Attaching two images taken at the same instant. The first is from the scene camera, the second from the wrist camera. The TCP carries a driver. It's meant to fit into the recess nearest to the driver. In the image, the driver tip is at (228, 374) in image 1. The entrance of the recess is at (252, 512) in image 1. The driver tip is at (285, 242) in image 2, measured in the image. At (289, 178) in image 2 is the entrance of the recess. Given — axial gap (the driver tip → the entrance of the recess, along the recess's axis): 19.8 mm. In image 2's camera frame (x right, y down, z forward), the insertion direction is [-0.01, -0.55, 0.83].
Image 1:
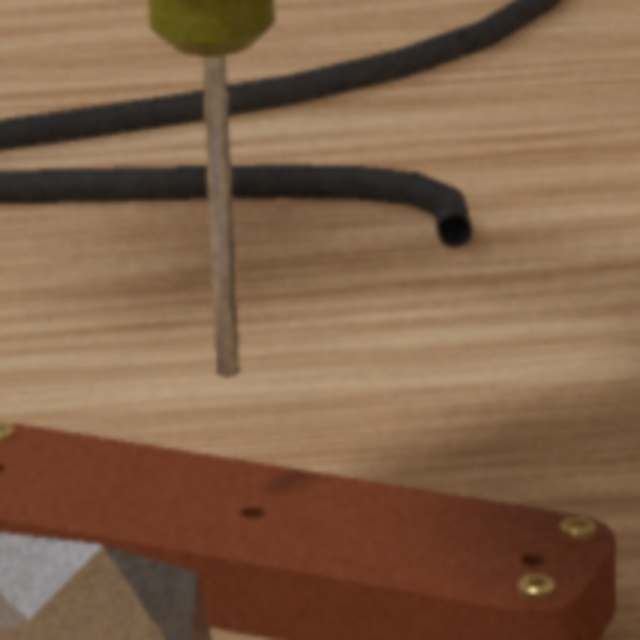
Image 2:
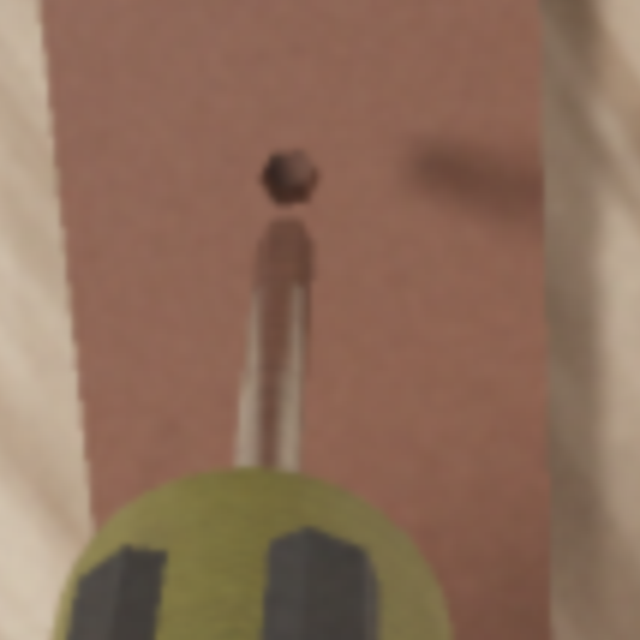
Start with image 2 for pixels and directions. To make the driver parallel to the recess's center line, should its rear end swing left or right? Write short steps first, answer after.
Leading end at (285, 242)
30 mm back along its center line: (267, 461)
If it were straight, that would be at (298, 460)
The difference has a component of 30.4 px left
At about 21.31 px/mm, that's 30.4 / 21.31 = 1.4 mm
Its rear end leans asin(1.4 / 30) = 3° that way, so its leading end points right
Answer: right

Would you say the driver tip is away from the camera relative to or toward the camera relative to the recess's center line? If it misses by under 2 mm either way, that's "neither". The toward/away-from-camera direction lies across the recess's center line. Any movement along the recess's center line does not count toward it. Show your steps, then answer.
Image 2: leading end at (285, 242), recess at (289, 178)
Image 1: leading end at (228, 374), recess at (252, 512)
Let g be the gap along the axis, d the offset away from image 2's camera, and s the offset to the right in image 2
s ≈ -0.5 mm
In image 2 it looks 3.4 mm out along the axis: 0.31 g + 0.95 d = 3.4
In image 1 it looks 18.3 mm out along the axis: 0.9 g - 0.17 d + 0.39 s = 18.3
Solving: g = 20.0 mm, d = -2.9 mm
Answer: toward

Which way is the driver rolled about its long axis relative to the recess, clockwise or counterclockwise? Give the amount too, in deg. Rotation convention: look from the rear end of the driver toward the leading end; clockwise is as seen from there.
clockwise, 4 degrees

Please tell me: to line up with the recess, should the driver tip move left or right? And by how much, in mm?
right, 0.5 mm
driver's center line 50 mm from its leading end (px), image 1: (212, 24)
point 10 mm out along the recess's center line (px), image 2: (293, 234)
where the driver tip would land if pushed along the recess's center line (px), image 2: (279, 128)
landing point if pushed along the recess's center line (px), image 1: (231, 510)

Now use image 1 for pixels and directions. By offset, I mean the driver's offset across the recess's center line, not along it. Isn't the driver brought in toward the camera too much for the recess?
No

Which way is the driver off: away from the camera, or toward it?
away
